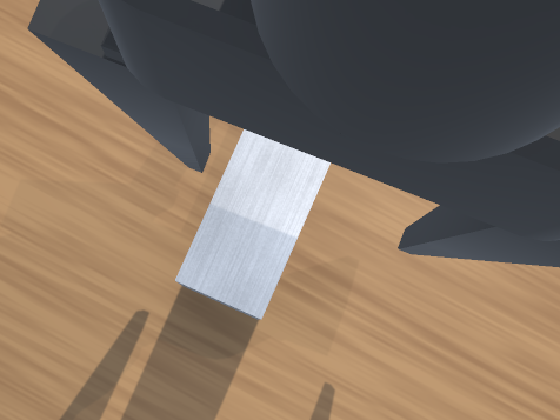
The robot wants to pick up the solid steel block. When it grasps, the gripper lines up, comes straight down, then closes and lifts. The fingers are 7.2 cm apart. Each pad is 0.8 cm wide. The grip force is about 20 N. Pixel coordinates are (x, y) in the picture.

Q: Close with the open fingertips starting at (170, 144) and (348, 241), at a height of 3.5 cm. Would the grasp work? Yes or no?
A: Yes
